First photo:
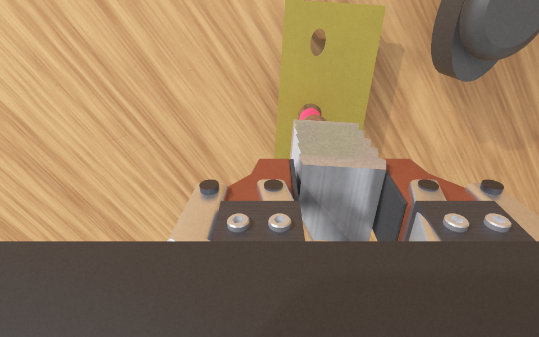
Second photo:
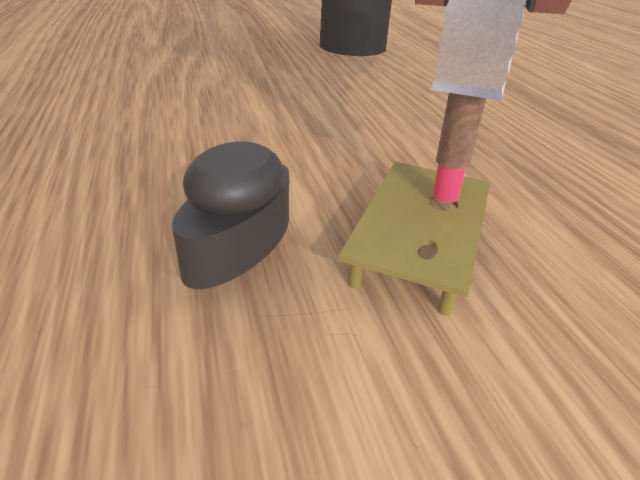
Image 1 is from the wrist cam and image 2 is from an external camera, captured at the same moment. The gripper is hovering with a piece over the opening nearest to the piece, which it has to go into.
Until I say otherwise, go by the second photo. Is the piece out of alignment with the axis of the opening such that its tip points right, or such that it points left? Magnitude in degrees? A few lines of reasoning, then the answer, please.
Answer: Tip at (445, 196)
50 mm back along its center line: (472, 73)
If it were straight, that would be at (474, 74)
The difference has a component of 2.3 px left
At about 2.93 px/mm, that's 2.3 / 2.93 = 0.8 mm
Its tail end leans asin(0.8 / 50) = 1° that way, so its tip points right
=> right, 1°
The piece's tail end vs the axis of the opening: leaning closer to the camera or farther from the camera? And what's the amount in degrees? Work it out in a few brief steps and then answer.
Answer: If it were straight, the piece would be seen about 61° from end-on
It's seen about 62° from end-on
Its tail end leans 62 - 61 = 1° farther from the camera, so its tip points closer to the camera
=> farther, 1°
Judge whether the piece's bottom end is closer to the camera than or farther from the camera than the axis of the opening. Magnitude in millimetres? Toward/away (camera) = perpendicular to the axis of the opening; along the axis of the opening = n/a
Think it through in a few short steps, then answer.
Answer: The second photo: tip at (445, 196), opening at (443, 203)
The first photo: tip at (310, 118), opening at (309, 115)
Let g be the gap along the axis, d the offset away from the second photo's camera, and s the offset to the right in the second photo
s ≈ 0.0 mm
In the second photo it looks 2.9 mm out along the axis: 0.87 g + 0.5 d = 2.9
In the first photo it looks 1.4 mm out along the axis: 0.28 g + 0.91 d - 0.31 s = 1.4
Solving: g = 3.0 mm, d = 0.6 mm
=> farther, 0.6 mm
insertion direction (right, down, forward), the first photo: [0.04, -0.42, 0.91]
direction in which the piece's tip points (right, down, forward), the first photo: [0.02, -0.44, 0.90]
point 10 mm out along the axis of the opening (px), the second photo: (448, 182)
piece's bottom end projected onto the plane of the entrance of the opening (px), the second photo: (443, 202)
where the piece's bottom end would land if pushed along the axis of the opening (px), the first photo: (309, 116)
